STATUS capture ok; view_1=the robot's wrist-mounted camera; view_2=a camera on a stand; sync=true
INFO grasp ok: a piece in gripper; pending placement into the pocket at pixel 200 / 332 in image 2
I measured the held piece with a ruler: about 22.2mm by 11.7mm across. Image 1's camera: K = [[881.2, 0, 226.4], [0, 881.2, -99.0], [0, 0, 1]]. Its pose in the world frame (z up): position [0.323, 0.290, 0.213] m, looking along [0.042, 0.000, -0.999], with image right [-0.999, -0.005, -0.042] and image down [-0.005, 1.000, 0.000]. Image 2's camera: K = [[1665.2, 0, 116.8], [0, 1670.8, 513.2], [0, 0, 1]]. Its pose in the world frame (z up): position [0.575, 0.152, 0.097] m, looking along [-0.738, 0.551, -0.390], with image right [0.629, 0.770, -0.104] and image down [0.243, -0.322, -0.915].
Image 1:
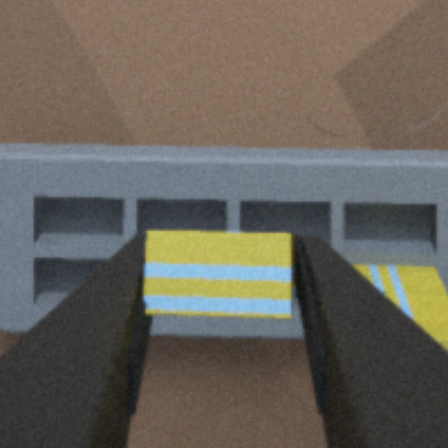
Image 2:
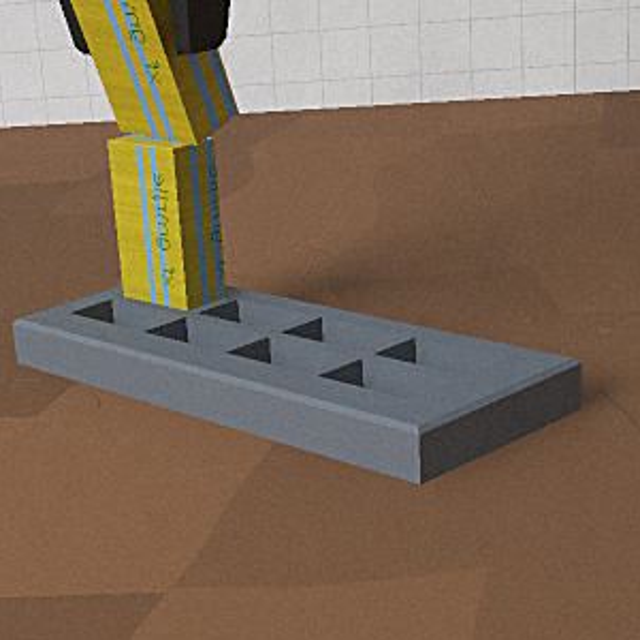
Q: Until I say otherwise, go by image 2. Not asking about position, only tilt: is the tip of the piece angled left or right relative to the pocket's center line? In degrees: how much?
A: right, 13°
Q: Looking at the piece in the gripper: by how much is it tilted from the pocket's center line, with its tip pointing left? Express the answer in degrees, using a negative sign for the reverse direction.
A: -13
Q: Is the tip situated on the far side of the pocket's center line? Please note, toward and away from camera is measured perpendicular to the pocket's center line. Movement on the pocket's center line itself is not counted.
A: no
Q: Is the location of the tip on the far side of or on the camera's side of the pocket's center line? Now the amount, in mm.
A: camera's side, 13.8 mm
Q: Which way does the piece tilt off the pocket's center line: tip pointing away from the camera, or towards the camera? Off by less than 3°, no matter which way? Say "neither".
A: away
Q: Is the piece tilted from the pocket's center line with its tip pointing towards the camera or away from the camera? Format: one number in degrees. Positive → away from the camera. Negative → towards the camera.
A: 16
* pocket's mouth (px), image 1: (285, 225)
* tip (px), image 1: (239, 264)
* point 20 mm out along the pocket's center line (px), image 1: (287, 258)
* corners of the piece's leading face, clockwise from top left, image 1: (184, 230), (295, 233), (295, 298), (182, 294)
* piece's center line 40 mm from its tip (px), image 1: (219, 273)
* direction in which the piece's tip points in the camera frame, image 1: [0.09, 0.35, 0.93]
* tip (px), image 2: (178, 122)
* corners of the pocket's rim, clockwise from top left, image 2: (143, 331), (186, 316), (258, 333), (214, 349)
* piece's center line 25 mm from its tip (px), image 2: (136, 3)
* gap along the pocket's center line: 46.2 mm
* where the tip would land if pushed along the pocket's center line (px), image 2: (199, 353)
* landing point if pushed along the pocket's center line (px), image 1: (244, 187)
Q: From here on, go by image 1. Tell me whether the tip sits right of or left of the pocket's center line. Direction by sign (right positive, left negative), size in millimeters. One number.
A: -10.1
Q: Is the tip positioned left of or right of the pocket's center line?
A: left
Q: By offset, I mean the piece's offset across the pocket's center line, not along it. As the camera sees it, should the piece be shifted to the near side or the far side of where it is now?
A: the far side
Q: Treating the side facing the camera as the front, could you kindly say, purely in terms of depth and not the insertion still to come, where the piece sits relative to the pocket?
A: In front of it
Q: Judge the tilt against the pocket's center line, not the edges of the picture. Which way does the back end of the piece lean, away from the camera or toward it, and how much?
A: Toward the camera, 20 degrees.
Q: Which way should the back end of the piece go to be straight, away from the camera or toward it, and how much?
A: Away from the camera, 20 degrees.
